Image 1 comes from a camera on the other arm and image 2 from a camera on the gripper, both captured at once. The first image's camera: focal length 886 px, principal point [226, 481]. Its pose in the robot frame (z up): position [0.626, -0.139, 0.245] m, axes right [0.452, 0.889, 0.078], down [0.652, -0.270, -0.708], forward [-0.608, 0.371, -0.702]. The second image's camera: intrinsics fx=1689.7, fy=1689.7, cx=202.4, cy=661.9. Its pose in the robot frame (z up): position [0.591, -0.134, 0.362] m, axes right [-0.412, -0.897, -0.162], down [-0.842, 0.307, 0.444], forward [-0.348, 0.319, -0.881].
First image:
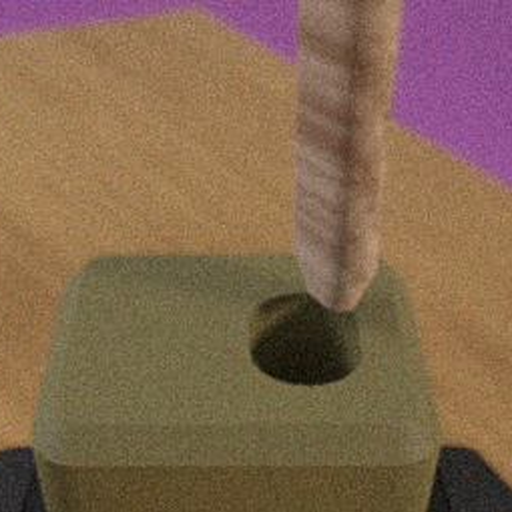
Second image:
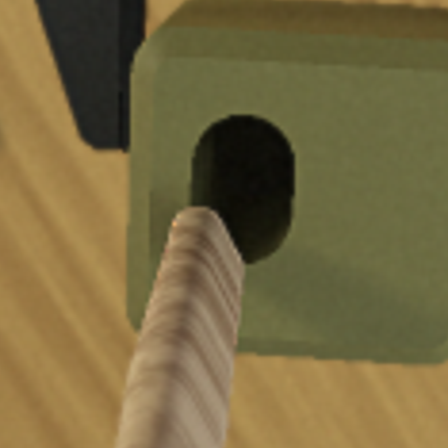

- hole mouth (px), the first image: [304, 336]
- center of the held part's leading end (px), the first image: [332, 296]
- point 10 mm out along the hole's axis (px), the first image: [310, 238]
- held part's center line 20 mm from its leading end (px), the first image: [344, 76]
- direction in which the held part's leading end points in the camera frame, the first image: [0.03, 0.71, 0.70]
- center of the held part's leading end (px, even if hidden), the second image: [209, 242]
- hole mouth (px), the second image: [242, 190]
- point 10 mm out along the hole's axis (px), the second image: [236, 211]
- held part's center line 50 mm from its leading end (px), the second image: [176, 407]
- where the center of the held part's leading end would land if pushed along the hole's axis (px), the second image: [210, 239]
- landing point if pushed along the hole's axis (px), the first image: [331, 306]
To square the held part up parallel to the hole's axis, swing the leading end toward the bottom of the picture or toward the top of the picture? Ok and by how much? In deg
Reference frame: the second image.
down, 1 degree
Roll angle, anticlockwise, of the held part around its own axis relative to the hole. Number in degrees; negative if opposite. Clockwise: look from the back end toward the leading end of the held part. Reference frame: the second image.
31
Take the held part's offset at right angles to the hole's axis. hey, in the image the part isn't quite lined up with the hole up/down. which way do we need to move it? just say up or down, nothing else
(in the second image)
up
